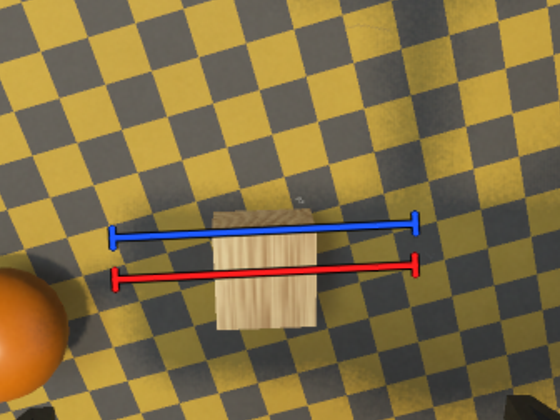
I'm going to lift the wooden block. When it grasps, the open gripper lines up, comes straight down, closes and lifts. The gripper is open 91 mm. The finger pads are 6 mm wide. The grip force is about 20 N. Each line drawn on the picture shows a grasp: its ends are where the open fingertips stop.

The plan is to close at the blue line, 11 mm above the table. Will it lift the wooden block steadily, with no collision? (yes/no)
yes
